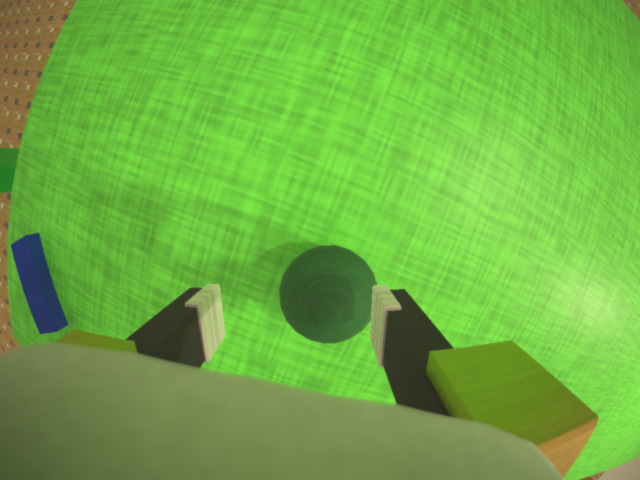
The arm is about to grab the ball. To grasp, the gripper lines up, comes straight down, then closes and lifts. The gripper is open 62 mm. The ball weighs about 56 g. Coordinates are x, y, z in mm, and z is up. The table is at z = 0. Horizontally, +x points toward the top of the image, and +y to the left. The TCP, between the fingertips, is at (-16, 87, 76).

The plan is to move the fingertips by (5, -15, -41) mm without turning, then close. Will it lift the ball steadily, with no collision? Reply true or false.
true
